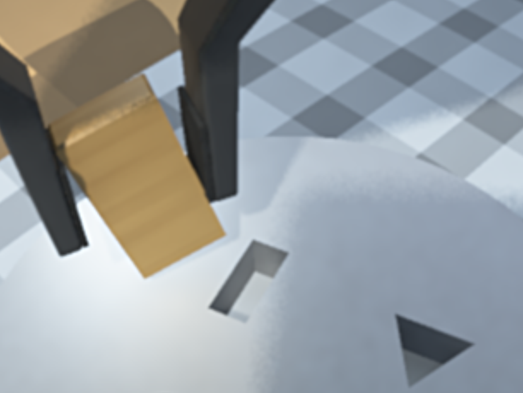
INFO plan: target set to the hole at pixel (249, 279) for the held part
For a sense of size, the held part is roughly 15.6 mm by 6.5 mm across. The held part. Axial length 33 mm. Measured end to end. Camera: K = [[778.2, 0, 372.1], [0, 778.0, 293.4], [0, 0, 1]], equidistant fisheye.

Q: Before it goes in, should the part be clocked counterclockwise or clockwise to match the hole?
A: counterclockwise

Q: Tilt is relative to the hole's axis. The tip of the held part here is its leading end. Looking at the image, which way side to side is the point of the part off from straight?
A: Right

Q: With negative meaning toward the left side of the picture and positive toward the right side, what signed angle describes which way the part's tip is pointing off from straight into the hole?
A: +14°

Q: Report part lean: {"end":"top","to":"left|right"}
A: {"end":"top","to":"left"}

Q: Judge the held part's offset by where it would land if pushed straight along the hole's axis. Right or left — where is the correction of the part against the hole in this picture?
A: Right

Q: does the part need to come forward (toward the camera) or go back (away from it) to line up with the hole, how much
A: forward, 6.1 mm

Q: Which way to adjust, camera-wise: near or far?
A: Near.

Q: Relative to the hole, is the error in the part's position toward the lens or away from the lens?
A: Away from the lens
